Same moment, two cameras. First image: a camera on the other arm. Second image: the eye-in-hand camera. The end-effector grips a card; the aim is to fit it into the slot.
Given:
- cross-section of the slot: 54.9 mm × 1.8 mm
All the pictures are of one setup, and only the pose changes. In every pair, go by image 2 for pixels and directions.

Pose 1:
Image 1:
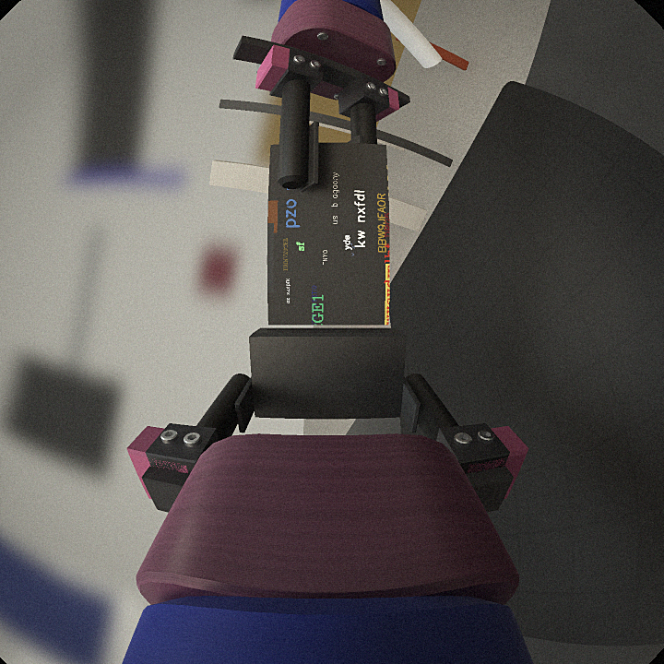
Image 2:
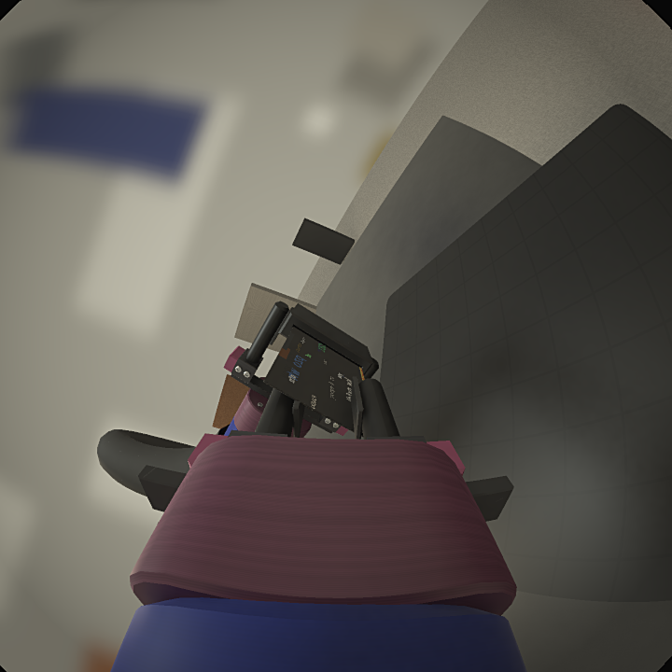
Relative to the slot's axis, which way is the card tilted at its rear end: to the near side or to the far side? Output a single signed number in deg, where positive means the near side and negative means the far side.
0

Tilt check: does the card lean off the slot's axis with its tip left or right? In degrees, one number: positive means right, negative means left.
0

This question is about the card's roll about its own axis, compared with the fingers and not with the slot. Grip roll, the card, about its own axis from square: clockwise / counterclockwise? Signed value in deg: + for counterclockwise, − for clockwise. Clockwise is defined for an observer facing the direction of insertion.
-31

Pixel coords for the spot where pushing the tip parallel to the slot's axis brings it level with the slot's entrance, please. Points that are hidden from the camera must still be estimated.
[327, 347]

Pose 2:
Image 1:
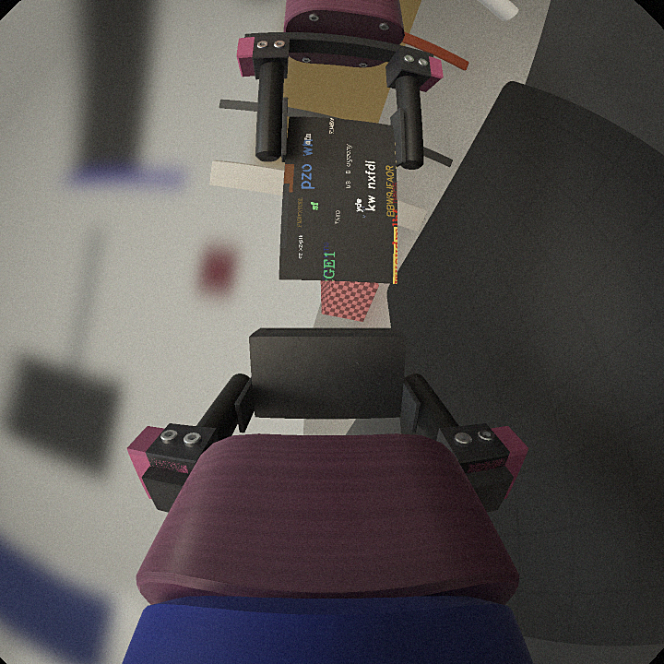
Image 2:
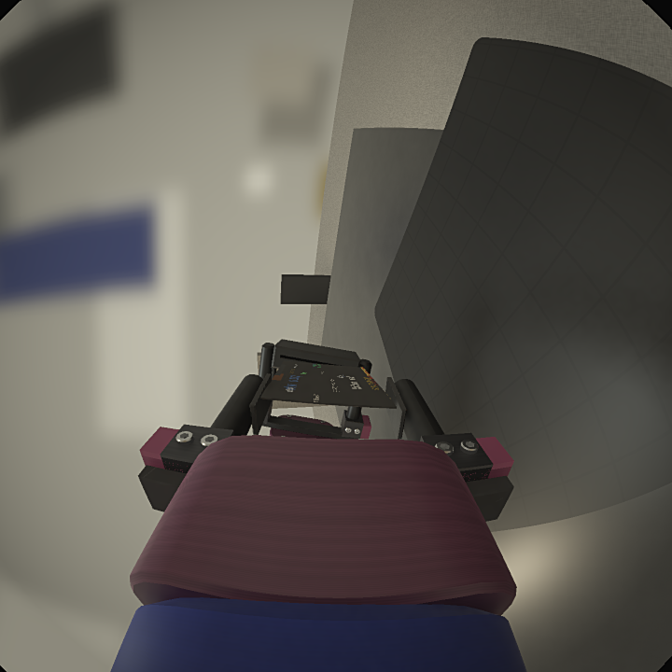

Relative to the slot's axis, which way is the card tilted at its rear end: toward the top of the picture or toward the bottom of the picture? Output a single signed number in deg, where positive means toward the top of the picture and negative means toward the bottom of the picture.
2

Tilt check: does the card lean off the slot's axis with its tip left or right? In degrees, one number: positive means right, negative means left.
-2

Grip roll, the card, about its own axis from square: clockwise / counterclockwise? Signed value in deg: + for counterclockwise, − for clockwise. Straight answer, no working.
-4

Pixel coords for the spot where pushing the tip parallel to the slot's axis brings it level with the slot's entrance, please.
[323, 358]

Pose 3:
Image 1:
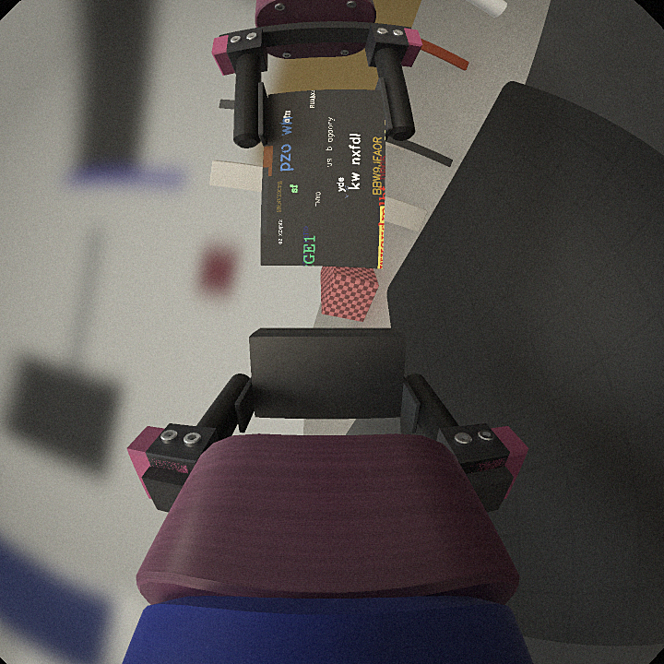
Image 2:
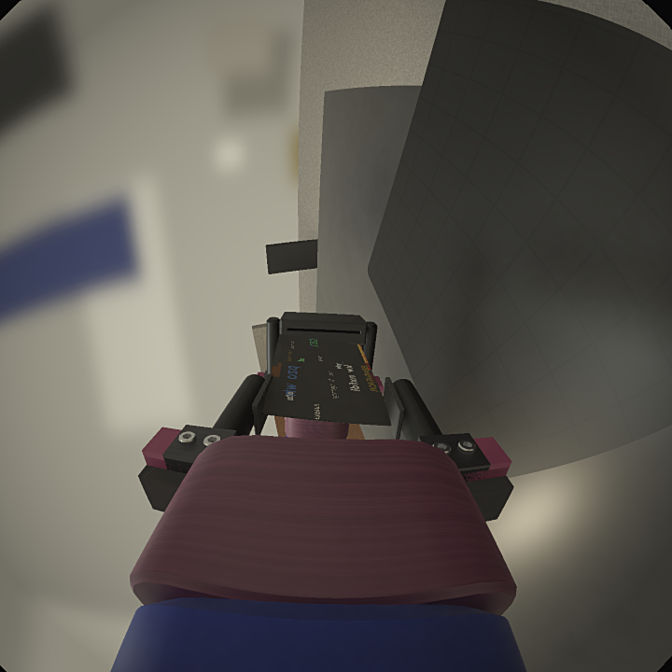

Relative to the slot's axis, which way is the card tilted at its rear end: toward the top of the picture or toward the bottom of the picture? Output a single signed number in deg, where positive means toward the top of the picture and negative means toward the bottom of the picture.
-7

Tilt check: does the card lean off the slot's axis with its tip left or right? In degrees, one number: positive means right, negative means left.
-1

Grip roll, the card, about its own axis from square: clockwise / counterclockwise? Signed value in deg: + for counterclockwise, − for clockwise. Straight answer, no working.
-8

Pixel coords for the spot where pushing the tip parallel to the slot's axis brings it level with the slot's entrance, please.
[319, 330]

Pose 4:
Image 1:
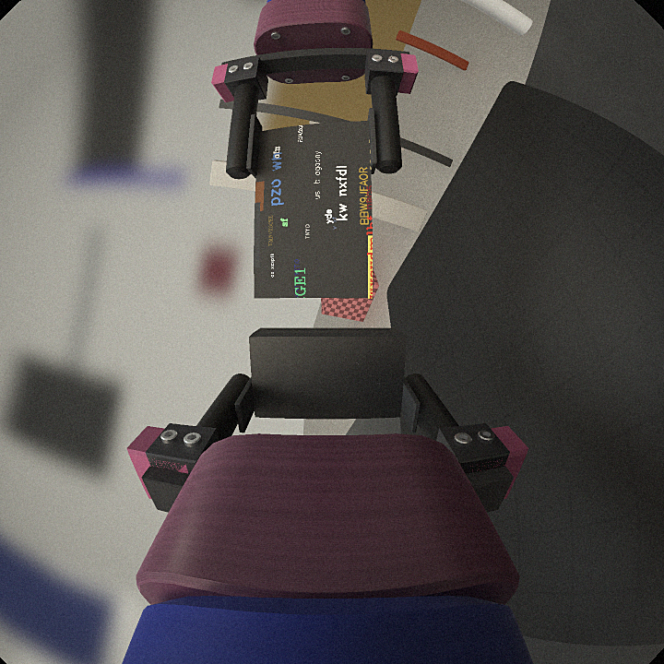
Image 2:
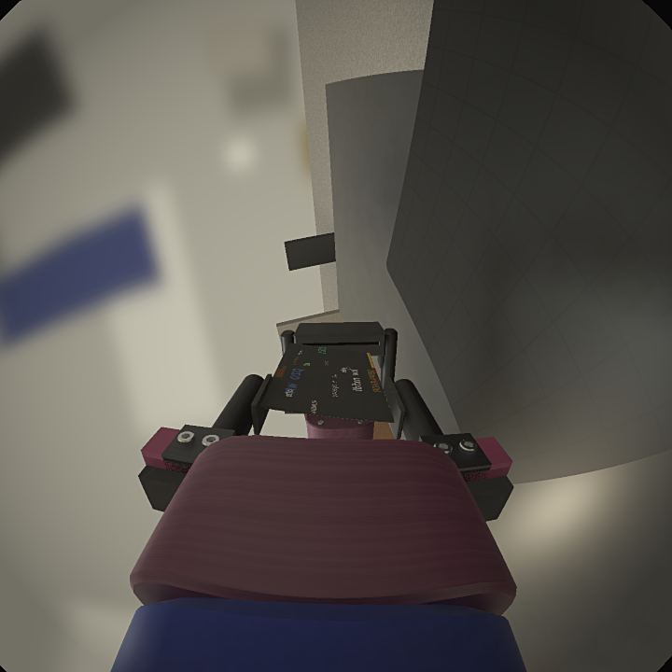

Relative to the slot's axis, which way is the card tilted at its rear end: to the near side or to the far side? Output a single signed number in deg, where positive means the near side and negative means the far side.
0

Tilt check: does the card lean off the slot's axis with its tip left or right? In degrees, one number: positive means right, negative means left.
0

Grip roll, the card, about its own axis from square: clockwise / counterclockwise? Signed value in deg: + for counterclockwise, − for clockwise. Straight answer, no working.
-6

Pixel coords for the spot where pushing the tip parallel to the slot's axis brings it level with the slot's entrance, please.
[329, 342]

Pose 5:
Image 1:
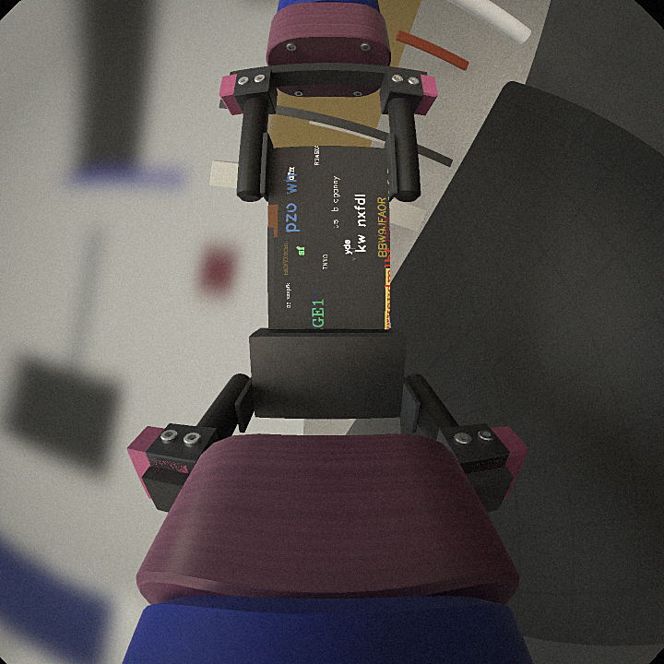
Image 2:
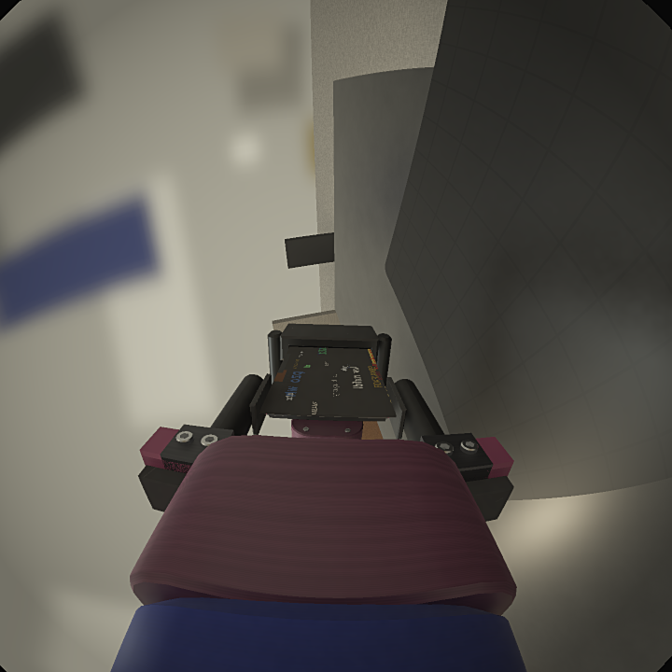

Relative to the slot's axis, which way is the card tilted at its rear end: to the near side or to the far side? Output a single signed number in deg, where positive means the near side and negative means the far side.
0

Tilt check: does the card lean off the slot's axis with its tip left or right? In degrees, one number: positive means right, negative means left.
0

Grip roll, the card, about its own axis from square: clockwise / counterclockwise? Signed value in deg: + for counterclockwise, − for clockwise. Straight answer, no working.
0

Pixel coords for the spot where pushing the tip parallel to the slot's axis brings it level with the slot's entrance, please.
[329, 348]

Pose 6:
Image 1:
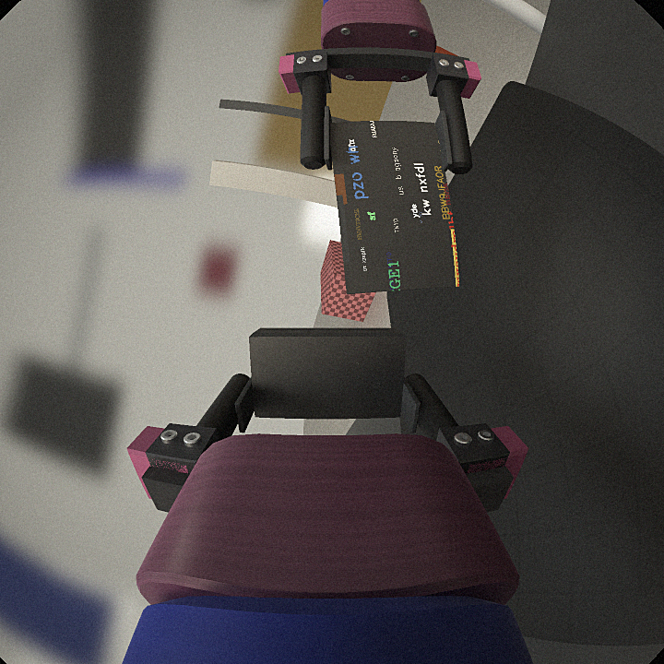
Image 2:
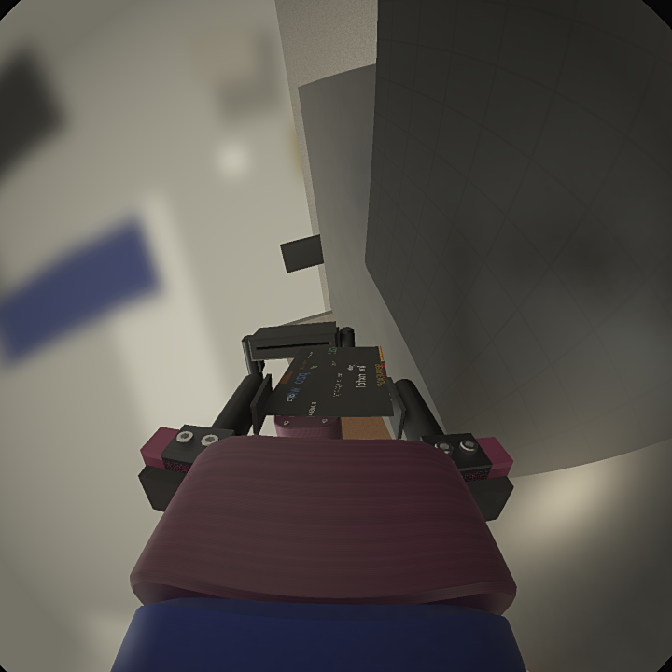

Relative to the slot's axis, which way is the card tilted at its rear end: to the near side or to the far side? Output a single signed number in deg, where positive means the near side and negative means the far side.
-2

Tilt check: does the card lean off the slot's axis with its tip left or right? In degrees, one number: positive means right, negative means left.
5

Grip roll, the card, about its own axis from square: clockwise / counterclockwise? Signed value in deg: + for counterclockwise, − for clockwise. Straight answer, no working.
5

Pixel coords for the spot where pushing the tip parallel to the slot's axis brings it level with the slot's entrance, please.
[339, 340]
